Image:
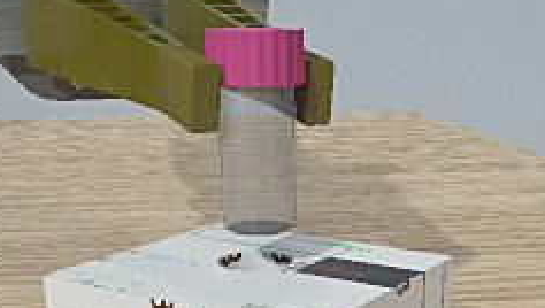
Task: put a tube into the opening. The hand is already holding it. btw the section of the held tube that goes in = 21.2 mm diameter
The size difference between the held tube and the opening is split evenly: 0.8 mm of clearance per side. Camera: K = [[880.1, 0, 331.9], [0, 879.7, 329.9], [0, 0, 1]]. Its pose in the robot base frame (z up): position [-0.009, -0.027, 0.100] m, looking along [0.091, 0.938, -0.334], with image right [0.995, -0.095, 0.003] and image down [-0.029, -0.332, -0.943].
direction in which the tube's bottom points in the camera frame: [0.00, 0.94, 0.35]
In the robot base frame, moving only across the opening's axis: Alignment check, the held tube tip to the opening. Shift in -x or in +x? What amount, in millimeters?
-x, 1.3 mm
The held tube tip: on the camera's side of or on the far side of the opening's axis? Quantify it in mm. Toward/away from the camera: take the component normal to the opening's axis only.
Hard to tell from this view: somewhere between 9.0 mm to the camera's side and 3.0 mm to the far side. I'd look again from closer, or from another side.
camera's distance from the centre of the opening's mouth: 26.2 cm
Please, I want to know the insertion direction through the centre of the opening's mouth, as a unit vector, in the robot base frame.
[0.00, 0.00, -1.00]
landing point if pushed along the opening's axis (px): (260, 263)
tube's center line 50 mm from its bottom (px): (254, 44)
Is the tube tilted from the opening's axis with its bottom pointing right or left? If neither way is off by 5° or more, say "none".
none
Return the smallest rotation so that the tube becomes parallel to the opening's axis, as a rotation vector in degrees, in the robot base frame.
[-1, 0, 0]
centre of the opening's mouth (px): (255, 260)
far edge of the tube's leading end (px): (259, 219)
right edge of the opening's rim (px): (294, 260)
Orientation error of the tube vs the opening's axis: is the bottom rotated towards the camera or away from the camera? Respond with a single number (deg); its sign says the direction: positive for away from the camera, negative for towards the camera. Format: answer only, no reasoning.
0.9
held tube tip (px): (259, 227)
